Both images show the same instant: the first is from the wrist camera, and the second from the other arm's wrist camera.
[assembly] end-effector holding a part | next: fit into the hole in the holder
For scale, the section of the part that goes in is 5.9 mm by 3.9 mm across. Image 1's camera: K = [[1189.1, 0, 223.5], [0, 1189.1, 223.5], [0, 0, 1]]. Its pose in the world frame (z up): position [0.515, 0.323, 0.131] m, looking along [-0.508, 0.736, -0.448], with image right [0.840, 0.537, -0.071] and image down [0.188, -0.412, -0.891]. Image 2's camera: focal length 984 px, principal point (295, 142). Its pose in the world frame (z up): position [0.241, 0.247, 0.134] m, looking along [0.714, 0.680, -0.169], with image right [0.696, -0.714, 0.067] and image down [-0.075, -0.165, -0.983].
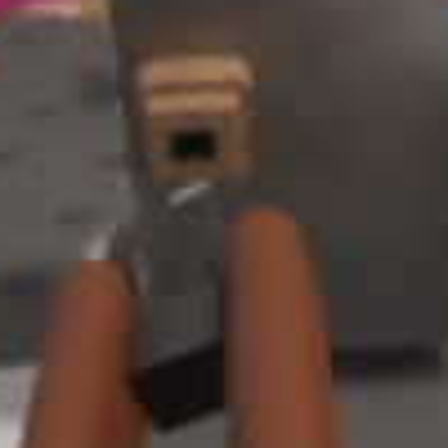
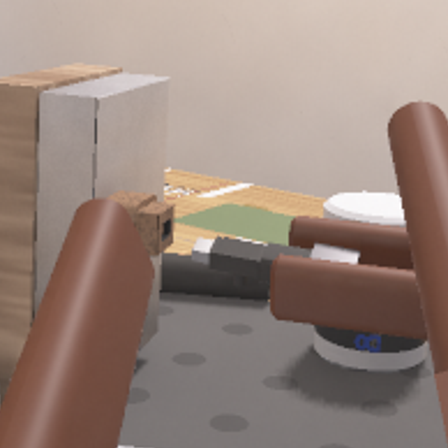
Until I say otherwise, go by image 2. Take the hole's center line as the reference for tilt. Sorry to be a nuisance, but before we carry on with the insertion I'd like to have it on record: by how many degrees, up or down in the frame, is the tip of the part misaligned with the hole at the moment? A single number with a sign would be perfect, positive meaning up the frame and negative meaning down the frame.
+3°
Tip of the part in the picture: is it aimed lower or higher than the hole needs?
higher
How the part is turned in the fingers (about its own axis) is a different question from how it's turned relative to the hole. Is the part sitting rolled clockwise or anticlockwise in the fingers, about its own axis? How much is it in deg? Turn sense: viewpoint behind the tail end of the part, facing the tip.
Hard to tell from this view: probably between 3° anticlockwise and 32° anticlockwise. I'd look again from closer, or from another side.
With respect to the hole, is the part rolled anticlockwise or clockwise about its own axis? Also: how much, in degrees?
Hard to tell from this view: probably between 7° anticlockwise and 35° anticlockwise. I'd look again from closer, or from another side.
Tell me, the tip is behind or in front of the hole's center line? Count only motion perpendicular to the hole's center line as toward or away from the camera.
behind
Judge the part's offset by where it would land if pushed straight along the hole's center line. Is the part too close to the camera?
No.
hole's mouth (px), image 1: (193, 146)
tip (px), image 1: (193, 197)
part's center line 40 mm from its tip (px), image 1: (189, 355)
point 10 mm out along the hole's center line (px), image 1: (191, 172)
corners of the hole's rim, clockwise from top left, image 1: (170, 133), (213, 130), (215, 158), (173, 161)
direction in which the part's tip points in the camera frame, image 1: [-0.01, -0.50, 0.87]
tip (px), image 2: (194, 249)
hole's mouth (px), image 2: (166, 229)
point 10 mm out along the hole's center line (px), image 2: (199, 233)
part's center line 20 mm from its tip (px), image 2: (262, 261)
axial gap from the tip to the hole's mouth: 8.8 mm
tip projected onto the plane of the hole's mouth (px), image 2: (165, 245)
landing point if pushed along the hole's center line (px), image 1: (194, 173)
